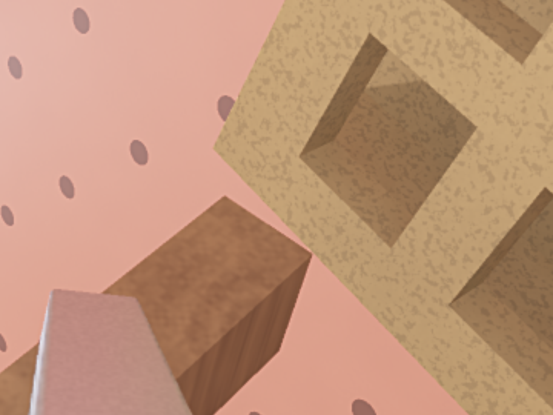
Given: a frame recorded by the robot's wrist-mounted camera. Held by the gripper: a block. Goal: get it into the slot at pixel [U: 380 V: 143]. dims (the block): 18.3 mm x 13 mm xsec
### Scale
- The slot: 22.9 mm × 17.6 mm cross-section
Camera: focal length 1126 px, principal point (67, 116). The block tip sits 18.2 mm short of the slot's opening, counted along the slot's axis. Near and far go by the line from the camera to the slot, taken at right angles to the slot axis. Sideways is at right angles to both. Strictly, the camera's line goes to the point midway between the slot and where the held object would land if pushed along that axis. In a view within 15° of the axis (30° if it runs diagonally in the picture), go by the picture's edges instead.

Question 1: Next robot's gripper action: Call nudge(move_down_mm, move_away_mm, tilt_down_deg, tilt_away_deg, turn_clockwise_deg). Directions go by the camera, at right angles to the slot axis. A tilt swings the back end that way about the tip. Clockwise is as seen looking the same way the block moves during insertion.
nudge(-7.2, -12.3, -10, 0, 9)
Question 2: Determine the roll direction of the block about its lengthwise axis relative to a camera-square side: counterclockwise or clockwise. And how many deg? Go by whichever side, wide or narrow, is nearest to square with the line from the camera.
21.0° counterclockwise
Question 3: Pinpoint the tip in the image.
(253, 273)
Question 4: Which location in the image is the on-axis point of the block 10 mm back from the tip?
(205, 316)
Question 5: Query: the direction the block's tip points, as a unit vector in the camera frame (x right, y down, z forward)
[0.68, -0.43, 0.60]
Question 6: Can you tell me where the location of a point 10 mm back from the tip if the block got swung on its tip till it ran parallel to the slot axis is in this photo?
(197, 303)
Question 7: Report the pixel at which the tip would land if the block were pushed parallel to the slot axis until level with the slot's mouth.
(345, 224)
